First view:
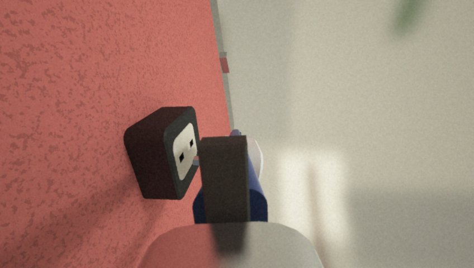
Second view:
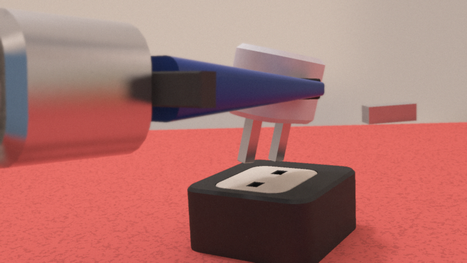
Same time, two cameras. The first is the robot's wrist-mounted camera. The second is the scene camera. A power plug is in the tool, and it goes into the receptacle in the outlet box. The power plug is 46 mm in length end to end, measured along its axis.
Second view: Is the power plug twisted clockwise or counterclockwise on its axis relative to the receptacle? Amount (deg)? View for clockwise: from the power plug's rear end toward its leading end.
Clockwise, 7.7 degrees
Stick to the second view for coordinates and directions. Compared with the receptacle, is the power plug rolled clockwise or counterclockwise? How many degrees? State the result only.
Clockwise, 7.7 degrees
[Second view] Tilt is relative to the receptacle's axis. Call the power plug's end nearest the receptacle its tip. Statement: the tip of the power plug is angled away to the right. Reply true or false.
false
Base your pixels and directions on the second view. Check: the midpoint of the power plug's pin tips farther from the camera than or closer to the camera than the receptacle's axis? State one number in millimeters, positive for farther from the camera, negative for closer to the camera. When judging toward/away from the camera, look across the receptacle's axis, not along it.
-4.9
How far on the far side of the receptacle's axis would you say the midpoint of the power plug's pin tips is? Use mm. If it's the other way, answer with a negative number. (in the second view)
-4.9
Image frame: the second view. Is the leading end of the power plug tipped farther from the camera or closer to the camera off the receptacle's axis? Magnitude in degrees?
Closer, 2.3 degrees
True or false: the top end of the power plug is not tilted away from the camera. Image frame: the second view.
False
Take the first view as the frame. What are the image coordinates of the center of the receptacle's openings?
(187, 149)
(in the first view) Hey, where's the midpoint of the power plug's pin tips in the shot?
(195, 153)
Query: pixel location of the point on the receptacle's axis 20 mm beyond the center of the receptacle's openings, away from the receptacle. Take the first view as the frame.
(212, 149)
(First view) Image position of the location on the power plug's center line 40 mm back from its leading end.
(248, 158)
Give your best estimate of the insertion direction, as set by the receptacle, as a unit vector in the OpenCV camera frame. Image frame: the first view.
[-0.99, 0.01, 0.11]
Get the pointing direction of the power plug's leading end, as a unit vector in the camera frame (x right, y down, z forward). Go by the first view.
[-0.99, -0.10, -0.10]
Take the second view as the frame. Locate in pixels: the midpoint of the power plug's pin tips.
(261, 161)
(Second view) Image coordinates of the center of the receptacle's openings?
(267, 178)
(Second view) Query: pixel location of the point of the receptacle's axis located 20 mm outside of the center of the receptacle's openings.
(266, 132)
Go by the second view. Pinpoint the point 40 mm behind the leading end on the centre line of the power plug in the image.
(280, 66)
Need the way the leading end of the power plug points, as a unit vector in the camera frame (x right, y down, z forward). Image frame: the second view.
[-0.19, 0.97, 0.13]
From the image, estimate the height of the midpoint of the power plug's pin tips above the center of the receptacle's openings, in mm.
8.6 mm
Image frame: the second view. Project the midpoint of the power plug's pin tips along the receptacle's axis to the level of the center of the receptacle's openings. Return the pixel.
(261, 181)
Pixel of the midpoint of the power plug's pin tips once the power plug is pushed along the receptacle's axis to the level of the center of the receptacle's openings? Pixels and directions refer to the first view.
(184, 153)
